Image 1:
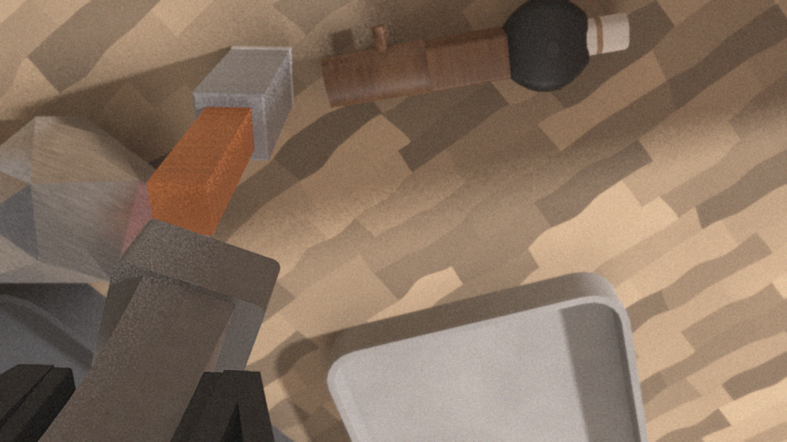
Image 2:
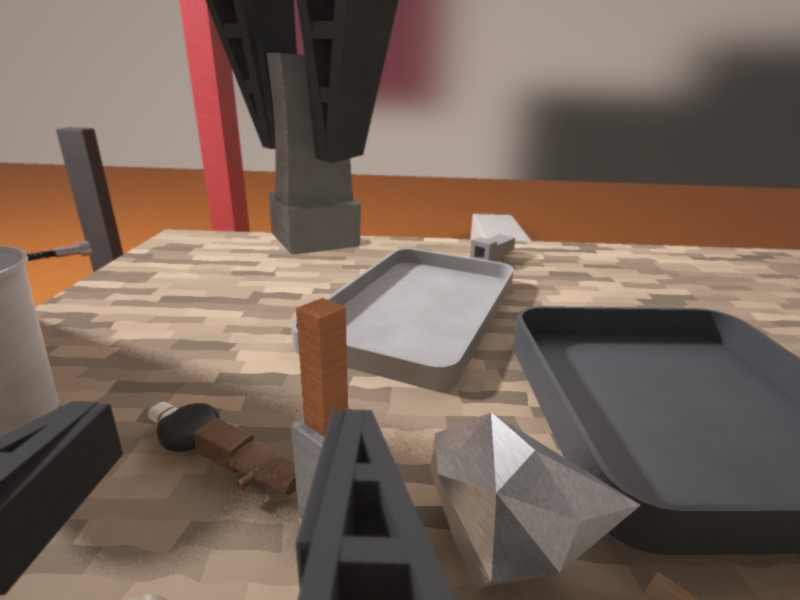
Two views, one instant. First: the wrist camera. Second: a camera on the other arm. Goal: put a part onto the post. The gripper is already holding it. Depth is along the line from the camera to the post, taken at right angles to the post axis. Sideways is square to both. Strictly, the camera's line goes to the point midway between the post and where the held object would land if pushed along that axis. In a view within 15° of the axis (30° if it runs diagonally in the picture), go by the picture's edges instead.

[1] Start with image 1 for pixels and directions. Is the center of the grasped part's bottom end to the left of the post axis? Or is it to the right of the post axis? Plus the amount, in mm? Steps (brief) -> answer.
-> Leading end at (200, 291), post at (180, 209)
Gap along the axis ≈ 17.0 mm
Pushed straight on, it lands at (225, 236)
Its miss has a component of 53.0 px to the right
Scale that way ≈ 6.08 px/mm
Offset = 53.0 / 6.08 = 8.7 mm
=> Right, 8.7 mm
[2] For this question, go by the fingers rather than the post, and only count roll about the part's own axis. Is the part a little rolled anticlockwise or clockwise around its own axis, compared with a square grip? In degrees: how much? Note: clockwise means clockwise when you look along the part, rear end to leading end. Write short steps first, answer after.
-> Across its leading end, its midline runs from (135, 270) to (264, 312)
Square in the fingers, that would run from (135, 289) to (266, 294)
So it's rolled about 20° clockwise
=> Clockwise, 20 degrees
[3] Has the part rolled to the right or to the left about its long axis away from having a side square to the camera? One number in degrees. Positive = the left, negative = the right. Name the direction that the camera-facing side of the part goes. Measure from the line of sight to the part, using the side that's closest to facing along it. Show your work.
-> Across its leading end, its midline runs from (135, 270) to (264, 312)
Square to the camera, that would run from (137, 263) to (261, 319)
So it's rolled about 8° to the left
=> +8
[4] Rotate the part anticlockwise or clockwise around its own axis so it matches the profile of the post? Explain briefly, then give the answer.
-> Across its leading end, its midline runs from (135, 270) to (264, 312)
Matched to the post, that would run from (135, 289) to (266, 294)
So it's rolled about 20° clockwise
=> Anticlockwise
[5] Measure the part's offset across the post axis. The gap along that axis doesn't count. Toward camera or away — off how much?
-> 0.7 mm away from the camera.
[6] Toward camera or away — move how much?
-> 0.7 mm toward the camera.
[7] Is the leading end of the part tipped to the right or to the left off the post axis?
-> Right
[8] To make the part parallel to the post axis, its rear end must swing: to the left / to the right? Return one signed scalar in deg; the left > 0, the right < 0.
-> -2
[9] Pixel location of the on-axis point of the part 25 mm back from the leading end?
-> (138, 413)
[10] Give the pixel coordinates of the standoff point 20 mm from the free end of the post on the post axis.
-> (140, 273)
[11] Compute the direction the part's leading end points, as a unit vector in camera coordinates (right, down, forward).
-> [0.03, -0.47, 0.88]
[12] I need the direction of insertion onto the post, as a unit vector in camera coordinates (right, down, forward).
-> [-0.01, -0.47, 0.88]
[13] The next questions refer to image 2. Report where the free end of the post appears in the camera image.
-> (320, 307)
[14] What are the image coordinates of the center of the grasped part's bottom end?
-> (315, 239)
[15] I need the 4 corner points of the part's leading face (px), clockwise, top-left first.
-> (270, 232), (335, 226), (362, 246), (291, 255)
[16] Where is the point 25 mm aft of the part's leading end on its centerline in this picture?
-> (312, 146)
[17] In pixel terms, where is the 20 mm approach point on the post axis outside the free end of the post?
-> (317, 238)
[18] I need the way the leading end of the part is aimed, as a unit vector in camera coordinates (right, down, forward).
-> [-0.06, 0.90, 0.44]
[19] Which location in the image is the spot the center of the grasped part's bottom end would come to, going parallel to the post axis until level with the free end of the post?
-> (317, 295)
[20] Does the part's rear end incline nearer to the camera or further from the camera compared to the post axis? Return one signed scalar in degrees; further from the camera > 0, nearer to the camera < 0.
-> -1
